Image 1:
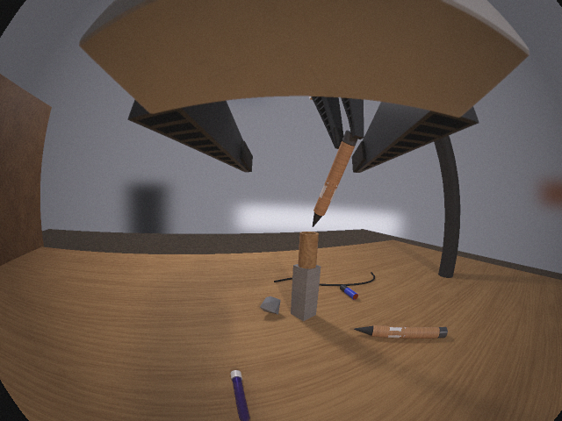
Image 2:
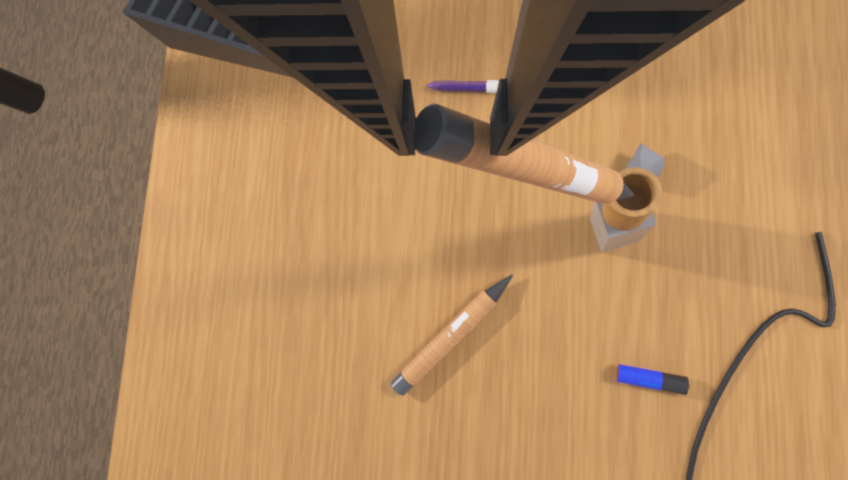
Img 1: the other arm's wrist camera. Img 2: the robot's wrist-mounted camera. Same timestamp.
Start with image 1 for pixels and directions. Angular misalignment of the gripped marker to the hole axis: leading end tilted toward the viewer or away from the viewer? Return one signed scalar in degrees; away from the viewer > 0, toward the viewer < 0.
+27

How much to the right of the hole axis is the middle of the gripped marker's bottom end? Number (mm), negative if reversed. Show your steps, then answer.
Leading end at (312, 226), hole at (309, 233)
Gap along the axis ≈ 9.8 mm
Pushed straight in, it lands at (312, 233)
Its miss has a component of 3.1 px to the right
Scale that way ≈ 0.66 px/mm
Offset = 3.1 / 0.66 = 4.7 mm
Answer: +4.7

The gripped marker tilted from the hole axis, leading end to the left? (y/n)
Yes
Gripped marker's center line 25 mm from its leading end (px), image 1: (318, 213)
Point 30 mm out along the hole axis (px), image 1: (310, 213)
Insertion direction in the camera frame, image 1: [-0.05, 1.00, 0.07]
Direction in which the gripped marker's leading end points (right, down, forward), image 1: [-0.29, 0.81, 0.52]
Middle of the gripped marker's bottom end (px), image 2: (632, 194)
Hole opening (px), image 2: (634, 191)
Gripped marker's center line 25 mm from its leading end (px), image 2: (609, 187)
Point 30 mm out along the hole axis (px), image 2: (641, 177)
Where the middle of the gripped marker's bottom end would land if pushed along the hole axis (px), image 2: (630, 198)
